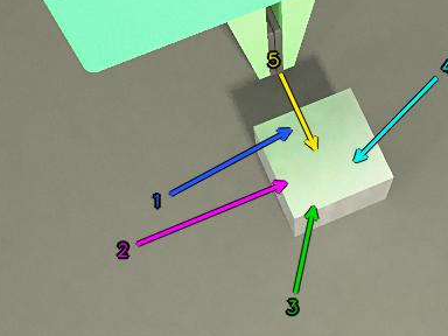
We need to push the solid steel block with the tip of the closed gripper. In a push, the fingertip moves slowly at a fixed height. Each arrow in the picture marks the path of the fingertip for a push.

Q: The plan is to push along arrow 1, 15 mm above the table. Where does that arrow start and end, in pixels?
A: From (171, 193) to (289, 130)

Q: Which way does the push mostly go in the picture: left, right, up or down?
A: right

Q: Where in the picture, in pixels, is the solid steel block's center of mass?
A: (322, 164)

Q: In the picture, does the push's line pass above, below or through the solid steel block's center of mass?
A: Above it

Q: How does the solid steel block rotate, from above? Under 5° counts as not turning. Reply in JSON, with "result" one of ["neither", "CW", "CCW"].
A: {"result": "CW"}
